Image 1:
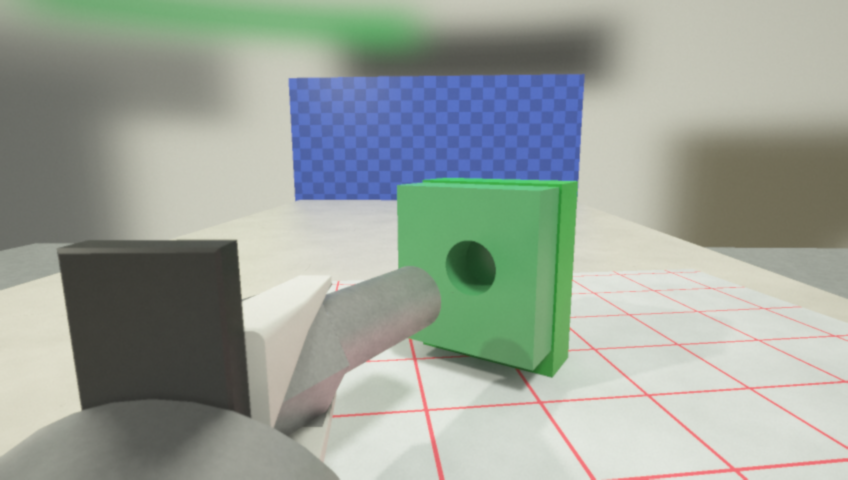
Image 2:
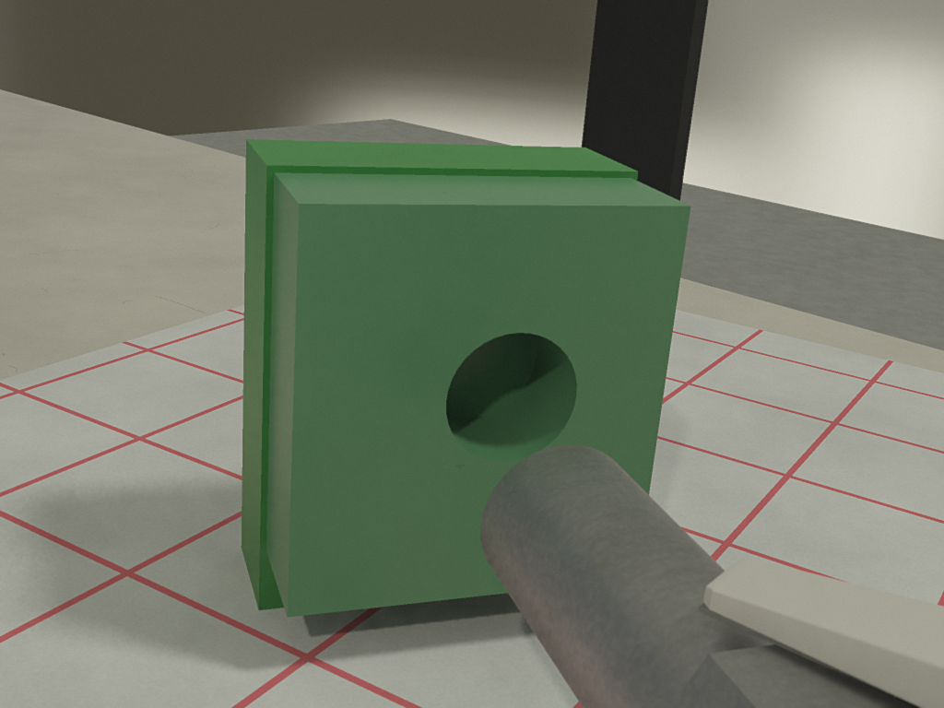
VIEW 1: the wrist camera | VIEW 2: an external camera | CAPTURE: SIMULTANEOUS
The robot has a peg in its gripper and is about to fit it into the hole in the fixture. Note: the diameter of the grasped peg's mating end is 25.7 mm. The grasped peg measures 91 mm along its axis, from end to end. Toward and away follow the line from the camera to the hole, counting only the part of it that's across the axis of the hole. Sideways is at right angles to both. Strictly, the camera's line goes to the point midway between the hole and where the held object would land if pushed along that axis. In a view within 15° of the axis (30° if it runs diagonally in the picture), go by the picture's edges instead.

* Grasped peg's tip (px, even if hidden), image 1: (416, 295)
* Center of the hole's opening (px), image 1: (469, 268)
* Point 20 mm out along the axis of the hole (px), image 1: (448, 277)
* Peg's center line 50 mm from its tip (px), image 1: (328, 336)
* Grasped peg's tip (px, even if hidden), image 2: (552, 513)
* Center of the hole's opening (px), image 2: (512, 398)
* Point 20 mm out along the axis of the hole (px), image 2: (552, 442)
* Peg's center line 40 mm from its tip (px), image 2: (670, 658)
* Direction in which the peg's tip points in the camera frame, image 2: [-0.32, -0.34, 0.88]
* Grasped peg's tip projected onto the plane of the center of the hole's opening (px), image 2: (481, 424)
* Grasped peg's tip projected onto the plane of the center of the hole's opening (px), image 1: (458, 276)
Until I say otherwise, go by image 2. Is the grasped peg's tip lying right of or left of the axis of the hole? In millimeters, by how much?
Left, 8 mm
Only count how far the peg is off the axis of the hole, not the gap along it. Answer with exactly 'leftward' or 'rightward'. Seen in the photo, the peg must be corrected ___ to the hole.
rightward
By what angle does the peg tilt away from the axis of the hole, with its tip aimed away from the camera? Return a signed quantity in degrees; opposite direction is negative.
0
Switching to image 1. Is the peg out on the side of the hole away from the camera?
Yes
